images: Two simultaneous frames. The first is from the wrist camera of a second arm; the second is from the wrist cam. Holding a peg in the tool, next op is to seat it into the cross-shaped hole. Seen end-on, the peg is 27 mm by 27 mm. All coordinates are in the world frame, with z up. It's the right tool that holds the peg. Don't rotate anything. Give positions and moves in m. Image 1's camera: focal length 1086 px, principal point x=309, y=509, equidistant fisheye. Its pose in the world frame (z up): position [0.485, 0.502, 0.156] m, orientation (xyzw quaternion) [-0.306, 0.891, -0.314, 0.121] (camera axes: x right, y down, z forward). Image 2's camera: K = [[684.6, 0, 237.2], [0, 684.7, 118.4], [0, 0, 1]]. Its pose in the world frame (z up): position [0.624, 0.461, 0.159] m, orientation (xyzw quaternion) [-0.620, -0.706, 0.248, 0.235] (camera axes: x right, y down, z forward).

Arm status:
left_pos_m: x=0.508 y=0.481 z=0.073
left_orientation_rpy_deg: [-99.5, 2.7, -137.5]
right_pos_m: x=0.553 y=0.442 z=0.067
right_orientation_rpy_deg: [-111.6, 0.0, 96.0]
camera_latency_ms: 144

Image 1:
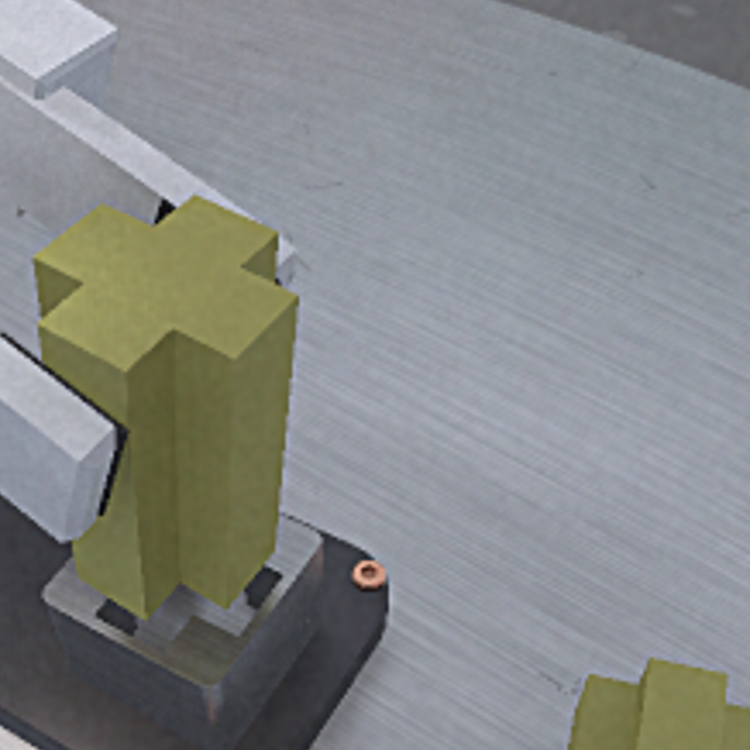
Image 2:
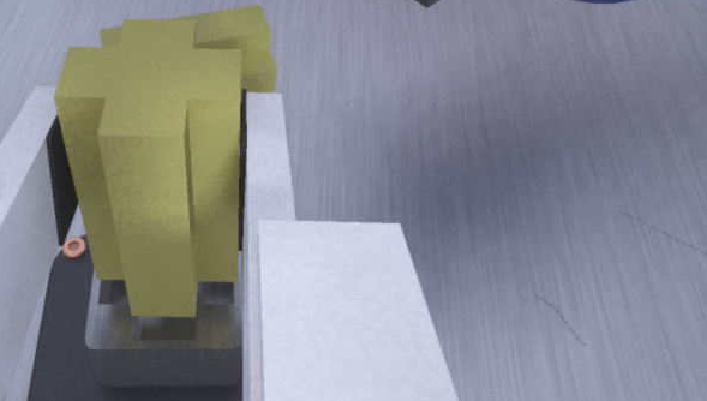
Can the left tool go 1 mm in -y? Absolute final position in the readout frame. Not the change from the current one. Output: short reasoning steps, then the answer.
Now at x=0.508 y=0.481 z=0.073
Move by x=0.000 y=-0.001 z=0.000
x: 0.508 + 0.000 = 0.508
y: 0.481 - 0.001 = 0.480
z: 0.073 + 0.000 = 0.073
Final answer: x=0.508 y=0.480 z=0.073
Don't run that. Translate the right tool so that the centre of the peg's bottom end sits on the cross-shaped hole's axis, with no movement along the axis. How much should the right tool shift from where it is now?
x=0.000 y=-0.001 z=0.000
